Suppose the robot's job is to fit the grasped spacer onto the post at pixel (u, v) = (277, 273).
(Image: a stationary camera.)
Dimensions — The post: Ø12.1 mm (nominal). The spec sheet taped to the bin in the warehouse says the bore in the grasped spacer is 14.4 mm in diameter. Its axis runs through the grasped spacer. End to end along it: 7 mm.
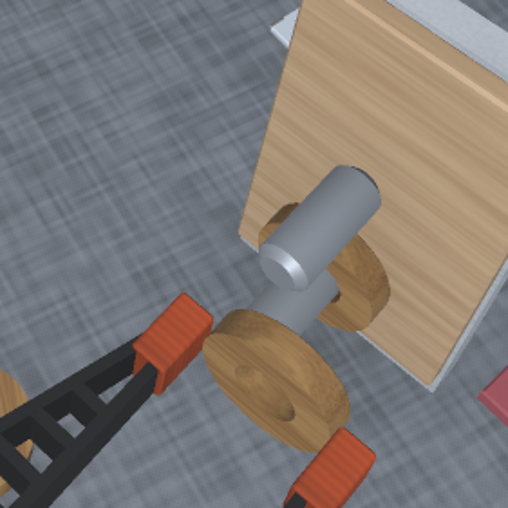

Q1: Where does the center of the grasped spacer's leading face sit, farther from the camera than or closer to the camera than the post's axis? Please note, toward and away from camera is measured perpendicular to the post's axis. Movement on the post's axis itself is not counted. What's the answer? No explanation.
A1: farther

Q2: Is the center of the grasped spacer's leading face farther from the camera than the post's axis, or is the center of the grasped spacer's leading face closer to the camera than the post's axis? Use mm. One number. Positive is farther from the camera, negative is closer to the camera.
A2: +12.0

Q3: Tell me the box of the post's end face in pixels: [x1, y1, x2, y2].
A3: [260, 257, 294, 290]

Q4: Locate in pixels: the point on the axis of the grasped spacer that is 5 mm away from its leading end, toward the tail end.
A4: (271, 384)

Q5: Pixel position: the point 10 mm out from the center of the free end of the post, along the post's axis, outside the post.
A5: (246, 307)

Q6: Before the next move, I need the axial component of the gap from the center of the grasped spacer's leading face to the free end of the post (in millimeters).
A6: 7.8

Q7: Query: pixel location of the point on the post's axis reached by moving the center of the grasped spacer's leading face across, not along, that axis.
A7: (252, 300)

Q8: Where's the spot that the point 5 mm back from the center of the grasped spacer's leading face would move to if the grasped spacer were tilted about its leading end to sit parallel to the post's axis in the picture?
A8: (271, 384)

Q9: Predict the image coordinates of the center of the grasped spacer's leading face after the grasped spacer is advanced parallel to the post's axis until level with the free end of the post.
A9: (309, 340)

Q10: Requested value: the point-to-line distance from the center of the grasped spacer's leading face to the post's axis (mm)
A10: 17.7

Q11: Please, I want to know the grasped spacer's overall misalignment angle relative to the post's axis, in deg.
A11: 1
